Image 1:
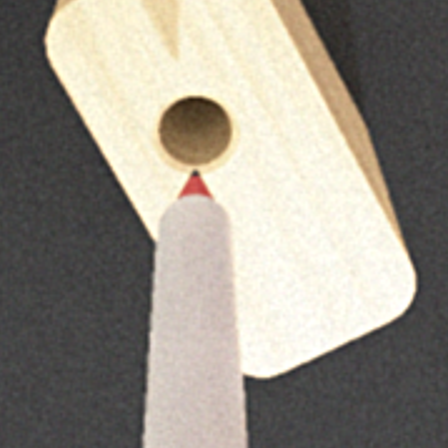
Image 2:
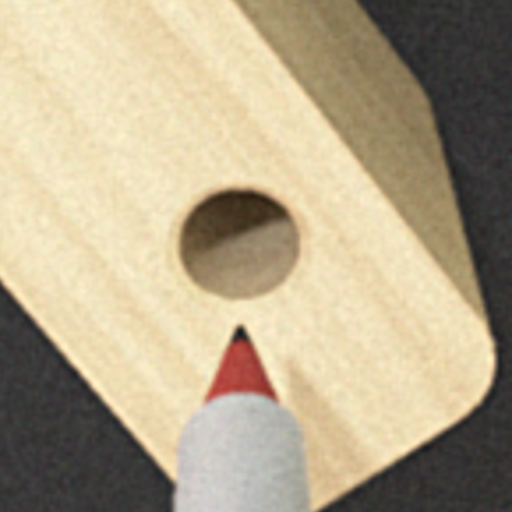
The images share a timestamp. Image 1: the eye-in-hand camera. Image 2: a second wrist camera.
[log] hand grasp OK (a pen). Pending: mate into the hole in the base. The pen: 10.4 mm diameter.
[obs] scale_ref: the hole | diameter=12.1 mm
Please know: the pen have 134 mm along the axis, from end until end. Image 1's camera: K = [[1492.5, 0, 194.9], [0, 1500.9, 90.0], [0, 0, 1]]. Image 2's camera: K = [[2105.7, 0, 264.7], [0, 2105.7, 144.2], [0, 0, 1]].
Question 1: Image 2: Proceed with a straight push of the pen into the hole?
Yes. It's lined up and straight, so guide it straight in.
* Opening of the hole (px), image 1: (195, 133)
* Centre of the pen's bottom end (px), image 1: (195, 172)
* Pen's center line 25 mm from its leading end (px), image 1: (195, 240)
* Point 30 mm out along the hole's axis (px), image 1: (195, 204)
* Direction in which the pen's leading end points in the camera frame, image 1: [0.00, -0.31, 0.95]
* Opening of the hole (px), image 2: (239, 249)
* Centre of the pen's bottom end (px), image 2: (240, 329)
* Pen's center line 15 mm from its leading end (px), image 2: (241, 409)
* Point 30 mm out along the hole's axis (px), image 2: (241, 395)
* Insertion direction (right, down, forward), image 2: [-0.02, -0.36, 0.93]
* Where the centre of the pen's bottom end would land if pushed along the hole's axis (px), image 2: (239, 249)
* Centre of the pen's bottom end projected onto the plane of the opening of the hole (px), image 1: (195, 133)
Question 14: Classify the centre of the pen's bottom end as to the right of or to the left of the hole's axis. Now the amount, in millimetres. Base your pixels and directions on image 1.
0.0 mm
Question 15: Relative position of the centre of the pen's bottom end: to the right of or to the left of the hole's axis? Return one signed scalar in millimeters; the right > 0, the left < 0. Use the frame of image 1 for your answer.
0.0
